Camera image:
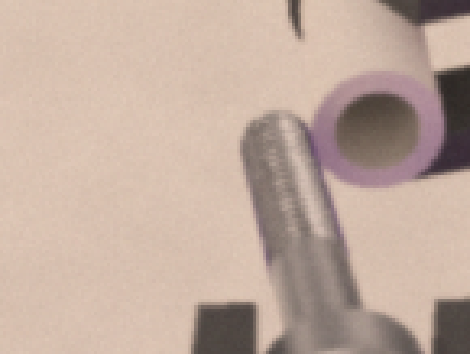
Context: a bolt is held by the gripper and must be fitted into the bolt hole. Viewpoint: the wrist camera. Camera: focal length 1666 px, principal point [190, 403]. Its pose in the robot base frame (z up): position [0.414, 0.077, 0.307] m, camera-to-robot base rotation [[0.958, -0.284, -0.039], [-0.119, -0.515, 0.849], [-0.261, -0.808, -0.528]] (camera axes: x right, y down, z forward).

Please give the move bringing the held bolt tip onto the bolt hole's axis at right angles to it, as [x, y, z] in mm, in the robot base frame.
[10.8, -1.6, -1.9]
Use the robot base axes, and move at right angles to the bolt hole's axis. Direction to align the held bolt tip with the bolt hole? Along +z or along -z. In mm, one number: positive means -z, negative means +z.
+2
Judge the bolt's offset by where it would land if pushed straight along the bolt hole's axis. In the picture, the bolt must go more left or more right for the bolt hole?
More right
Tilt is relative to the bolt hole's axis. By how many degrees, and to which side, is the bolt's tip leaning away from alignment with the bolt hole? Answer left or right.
6.1 degrees, left
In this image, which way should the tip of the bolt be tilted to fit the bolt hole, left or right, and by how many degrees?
Right, 6.1 degrees
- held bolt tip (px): [275, 141]
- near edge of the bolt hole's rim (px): [374, 92]
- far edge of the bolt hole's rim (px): [380, 169]
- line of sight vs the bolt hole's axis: 28.7°
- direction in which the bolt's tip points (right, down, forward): [-0.09, -0.60, 0.79]
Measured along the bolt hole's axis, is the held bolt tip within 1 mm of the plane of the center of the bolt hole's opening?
yes
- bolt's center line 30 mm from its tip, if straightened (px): [283, 298]
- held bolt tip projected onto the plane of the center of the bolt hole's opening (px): [275, 139]
